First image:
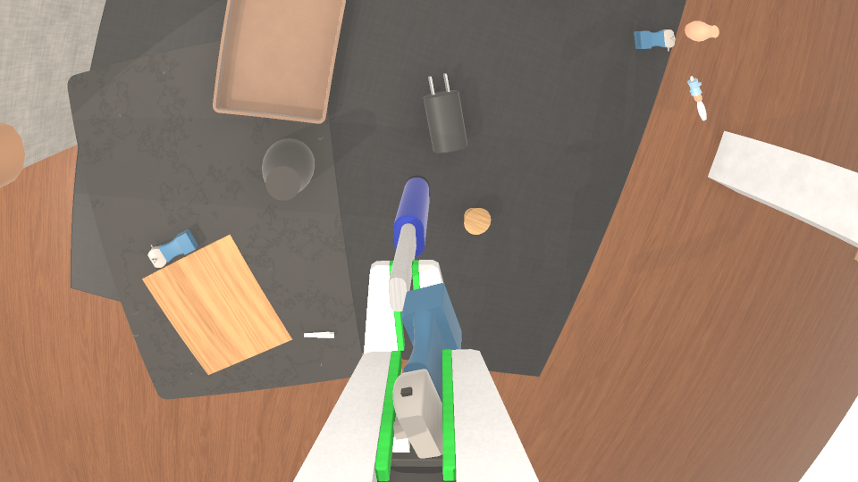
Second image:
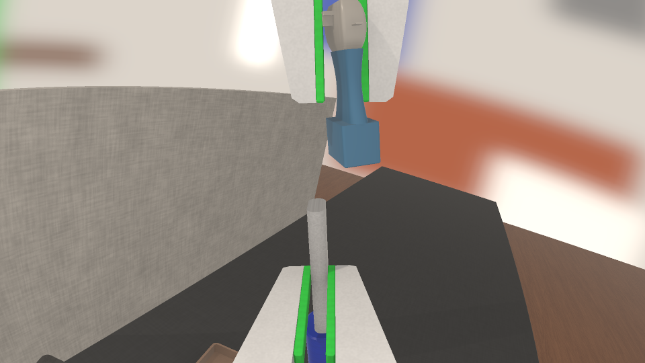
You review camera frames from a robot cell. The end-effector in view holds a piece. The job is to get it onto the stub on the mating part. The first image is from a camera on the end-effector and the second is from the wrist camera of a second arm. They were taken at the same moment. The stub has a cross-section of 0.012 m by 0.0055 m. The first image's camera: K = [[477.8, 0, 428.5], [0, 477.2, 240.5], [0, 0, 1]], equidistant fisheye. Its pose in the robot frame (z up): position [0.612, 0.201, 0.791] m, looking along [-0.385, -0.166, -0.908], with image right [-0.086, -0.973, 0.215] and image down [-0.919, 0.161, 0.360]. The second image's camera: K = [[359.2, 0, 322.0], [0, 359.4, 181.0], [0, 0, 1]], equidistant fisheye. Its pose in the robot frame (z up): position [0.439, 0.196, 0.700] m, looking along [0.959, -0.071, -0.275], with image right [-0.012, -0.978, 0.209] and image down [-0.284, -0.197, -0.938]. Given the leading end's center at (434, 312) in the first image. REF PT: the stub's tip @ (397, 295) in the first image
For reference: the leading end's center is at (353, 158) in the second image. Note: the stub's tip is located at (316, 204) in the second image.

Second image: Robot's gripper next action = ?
Swing the piece's tail end 2° right and 2° to the far side, pivoting on its leading end. Twist it 16° clockwise, as seen from its tail end. Move the piece 12 mm left and 2 mm to the near side. Then slide it straight on.

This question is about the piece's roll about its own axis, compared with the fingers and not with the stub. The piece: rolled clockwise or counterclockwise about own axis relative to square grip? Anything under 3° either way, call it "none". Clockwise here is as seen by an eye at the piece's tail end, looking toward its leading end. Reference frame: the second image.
Counterclockwise
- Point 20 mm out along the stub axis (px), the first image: (391, 331)
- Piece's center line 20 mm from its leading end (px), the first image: (429, 358)
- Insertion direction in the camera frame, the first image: [0.04, -0.39, 0.92]
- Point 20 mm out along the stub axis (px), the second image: (313, 140)
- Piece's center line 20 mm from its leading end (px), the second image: (349, 91)
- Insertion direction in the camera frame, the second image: [0.04, 0.96, 0.28]
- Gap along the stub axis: 14 mm
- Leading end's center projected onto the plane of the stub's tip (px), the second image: (354, 201)
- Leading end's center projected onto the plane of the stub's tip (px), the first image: (435, 288)

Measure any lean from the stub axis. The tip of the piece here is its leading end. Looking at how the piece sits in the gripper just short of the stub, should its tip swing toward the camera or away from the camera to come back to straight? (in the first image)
Its tip should swing 3° away from the camera.

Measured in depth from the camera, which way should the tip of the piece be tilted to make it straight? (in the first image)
Away from the camera
